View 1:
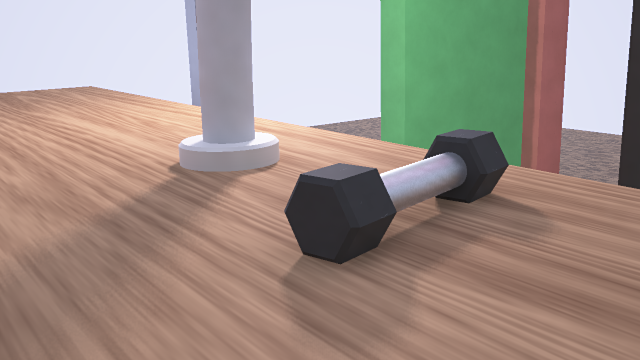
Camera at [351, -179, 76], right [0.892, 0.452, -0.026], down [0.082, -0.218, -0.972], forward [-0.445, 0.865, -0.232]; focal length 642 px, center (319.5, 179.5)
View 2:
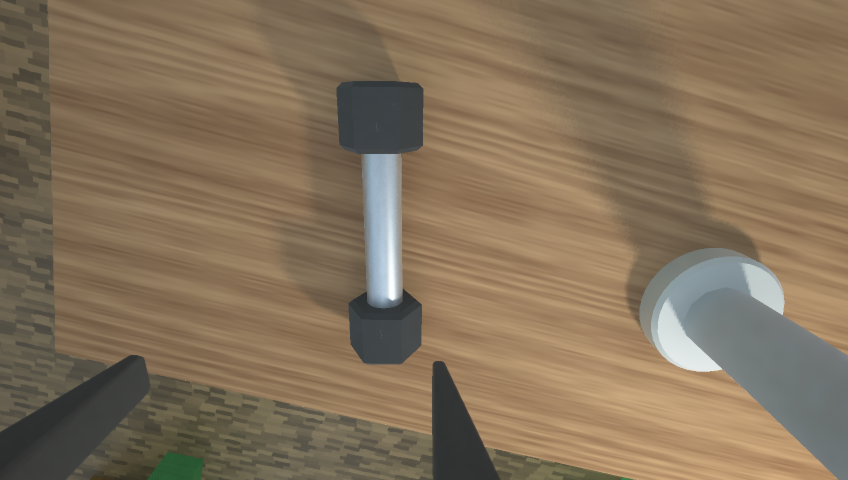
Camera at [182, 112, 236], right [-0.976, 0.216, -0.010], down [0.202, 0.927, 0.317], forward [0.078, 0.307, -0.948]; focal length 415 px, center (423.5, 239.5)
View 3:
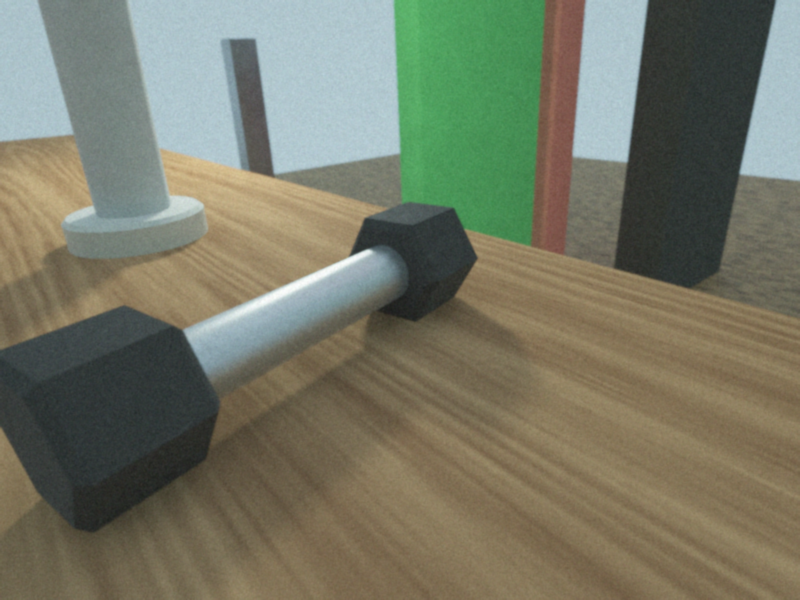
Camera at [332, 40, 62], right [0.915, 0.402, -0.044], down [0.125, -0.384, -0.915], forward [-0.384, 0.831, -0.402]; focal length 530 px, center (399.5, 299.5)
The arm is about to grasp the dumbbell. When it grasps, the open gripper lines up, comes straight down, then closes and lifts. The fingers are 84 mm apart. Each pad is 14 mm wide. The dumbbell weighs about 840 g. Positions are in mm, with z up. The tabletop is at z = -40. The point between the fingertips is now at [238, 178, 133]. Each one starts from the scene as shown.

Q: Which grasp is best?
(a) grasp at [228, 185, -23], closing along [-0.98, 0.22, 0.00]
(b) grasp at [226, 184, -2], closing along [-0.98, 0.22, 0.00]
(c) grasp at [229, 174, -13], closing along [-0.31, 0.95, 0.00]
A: (a)

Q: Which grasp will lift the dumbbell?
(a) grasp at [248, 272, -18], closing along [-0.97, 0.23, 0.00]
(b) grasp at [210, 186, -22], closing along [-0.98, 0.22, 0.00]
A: (b)

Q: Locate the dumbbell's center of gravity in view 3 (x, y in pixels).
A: [300, 315]

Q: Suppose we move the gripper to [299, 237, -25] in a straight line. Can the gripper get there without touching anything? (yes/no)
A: no

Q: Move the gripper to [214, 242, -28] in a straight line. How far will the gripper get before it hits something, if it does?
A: About 156 mm
